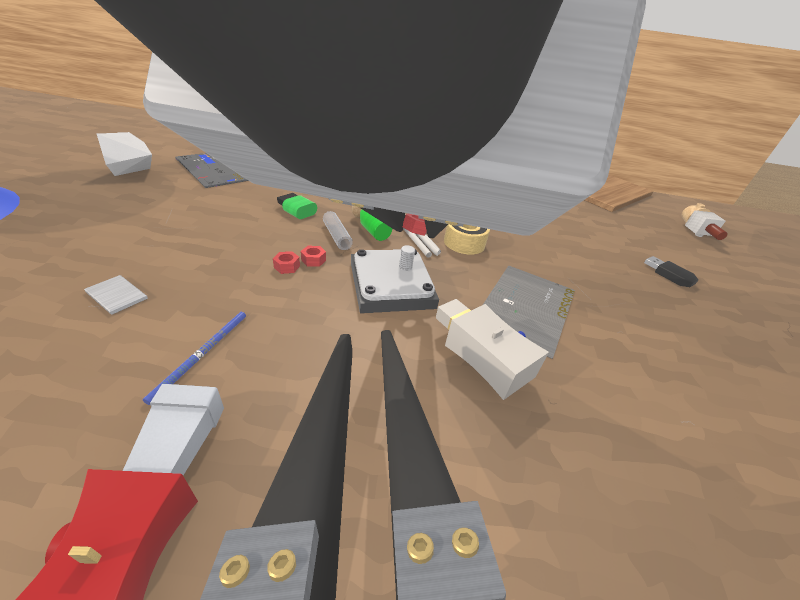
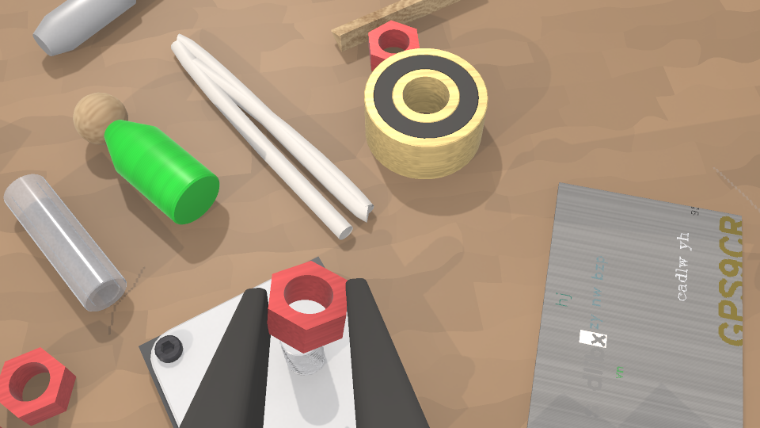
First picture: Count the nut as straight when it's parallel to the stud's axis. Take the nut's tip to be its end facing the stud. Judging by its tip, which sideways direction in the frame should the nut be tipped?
Right

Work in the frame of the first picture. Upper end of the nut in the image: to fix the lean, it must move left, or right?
left

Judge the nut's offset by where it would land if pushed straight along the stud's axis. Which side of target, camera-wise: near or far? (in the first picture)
Near.

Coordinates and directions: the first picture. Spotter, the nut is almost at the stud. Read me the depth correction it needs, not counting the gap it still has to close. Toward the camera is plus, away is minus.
-3 mm

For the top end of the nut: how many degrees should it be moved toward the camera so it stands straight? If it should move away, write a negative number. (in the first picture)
+14°

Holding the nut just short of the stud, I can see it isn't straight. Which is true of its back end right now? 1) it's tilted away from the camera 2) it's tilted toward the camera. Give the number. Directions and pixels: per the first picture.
1

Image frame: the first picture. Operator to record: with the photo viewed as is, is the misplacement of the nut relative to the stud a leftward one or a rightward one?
Rightward

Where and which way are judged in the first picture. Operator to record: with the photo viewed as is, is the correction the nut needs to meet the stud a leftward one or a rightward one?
Leftward

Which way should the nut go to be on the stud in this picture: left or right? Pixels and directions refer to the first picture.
left
